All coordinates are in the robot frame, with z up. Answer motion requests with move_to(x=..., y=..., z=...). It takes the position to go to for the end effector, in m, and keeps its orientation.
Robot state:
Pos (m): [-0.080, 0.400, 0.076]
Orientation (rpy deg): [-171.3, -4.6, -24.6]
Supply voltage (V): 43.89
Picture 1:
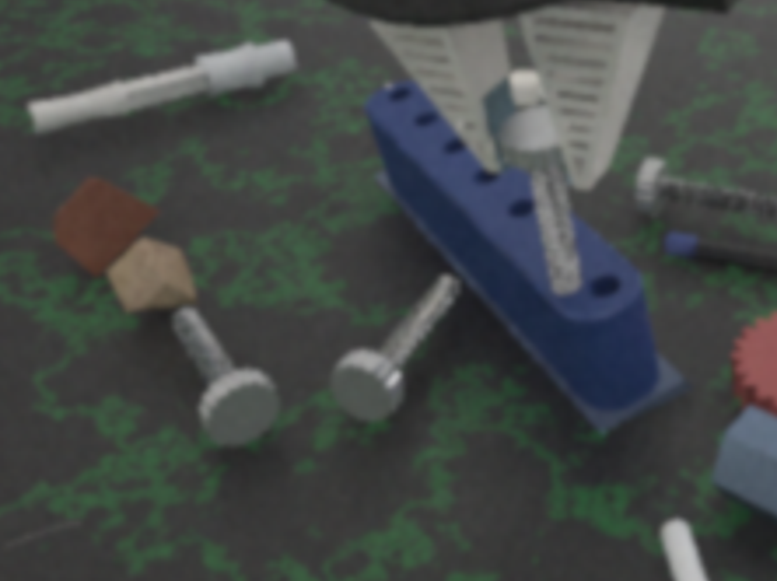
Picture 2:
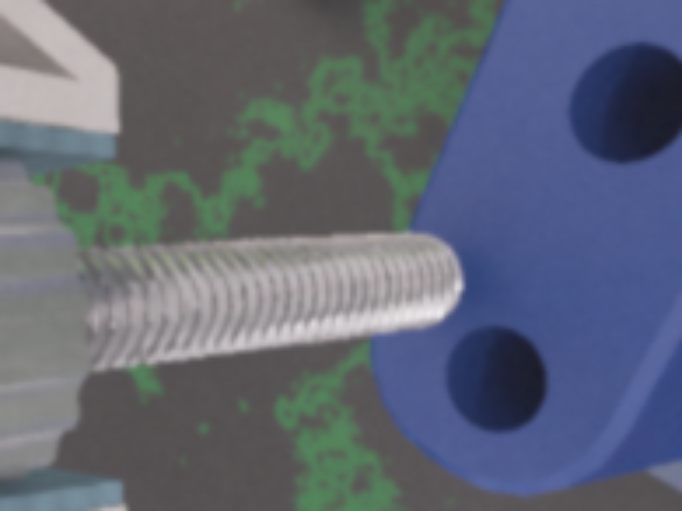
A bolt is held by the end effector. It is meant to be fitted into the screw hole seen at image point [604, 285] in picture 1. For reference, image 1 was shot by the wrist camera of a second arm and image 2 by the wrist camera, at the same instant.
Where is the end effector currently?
[-0.080, 0.400, 0.076]
